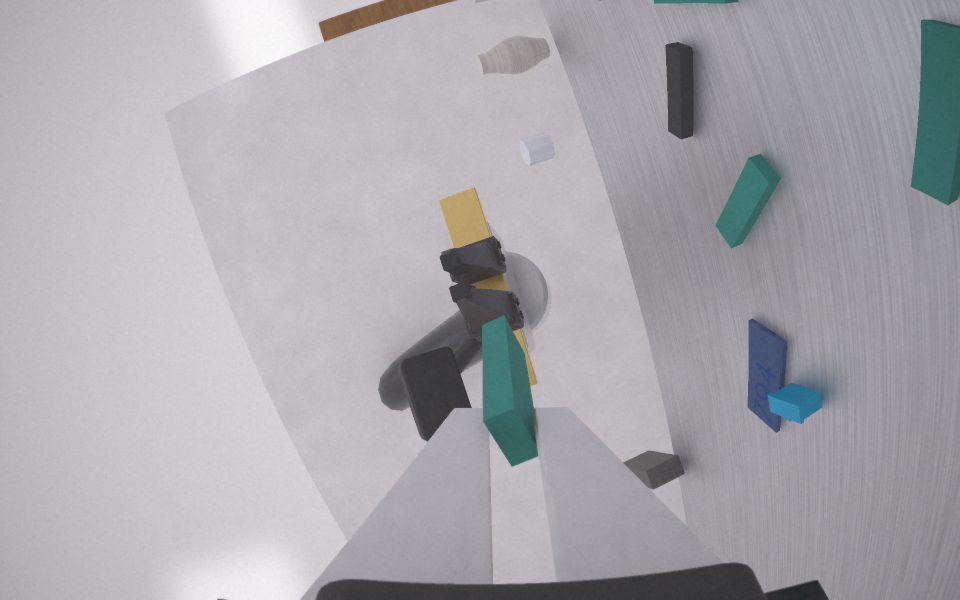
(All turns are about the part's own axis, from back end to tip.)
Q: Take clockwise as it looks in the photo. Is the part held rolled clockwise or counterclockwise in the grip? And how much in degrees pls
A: 27 degrees counterclockwise

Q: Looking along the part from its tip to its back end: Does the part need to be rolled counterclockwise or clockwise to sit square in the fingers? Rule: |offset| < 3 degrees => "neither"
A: counterclockwise

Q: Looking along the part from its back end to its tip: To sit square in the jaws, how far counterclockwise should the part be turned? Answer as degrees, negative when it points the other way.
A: -27
